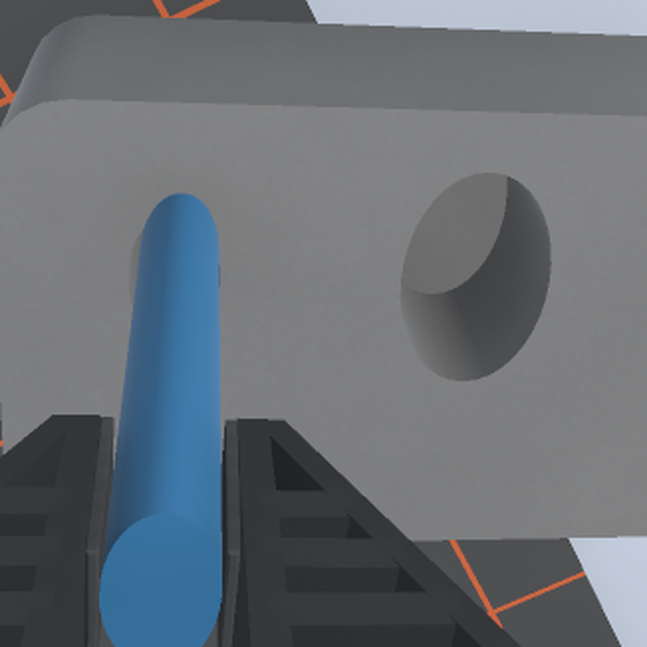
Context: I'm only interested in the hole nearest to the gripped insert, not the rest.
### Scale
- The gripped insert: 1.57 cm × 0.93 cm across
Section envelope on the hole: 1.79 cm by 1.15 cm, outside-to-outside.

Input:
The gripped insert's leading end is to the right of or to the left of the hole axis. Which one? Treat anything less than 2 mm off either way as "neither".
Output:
neither

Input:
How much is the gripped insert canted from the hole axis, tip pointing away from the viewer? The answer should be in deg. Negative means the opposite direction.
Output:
-1

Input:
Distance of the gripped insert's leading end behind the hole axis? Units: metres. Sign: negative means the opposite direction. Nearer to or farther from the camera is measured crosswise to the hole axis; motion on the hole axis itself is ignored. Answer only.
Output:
-0.0061

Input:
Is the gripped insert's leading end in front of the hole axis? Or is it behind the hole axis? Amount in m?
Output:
in front, 0.0061 m

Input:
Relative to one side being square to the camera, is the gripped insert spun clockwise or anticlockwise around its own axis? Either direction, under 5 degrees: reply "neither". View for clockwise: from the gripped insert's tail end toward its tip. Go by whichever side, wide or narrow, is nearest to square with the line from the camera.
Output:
neither

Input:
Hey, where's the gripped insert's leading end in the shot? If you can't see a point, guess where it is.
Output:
(179,252)

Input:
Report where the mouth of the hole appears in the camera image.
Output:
(174,277)

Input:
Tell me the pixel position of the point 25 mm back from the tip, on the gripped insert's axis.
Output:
(173,374)

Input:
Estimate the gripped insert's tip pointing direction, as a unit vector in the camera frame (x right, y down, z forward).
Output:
[-0.10, -0.43, 0.90]

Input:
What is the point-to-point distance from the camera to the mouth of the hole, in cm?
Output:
14.5 cm

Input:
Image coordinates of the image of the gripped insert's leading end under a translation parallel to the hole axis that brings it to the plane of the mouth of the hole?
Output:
(180,233)

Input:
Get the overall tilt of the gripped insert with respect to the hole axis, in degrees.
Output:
1 degree

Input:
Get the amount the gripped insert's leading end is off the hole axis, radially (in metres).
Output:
0.0061 m
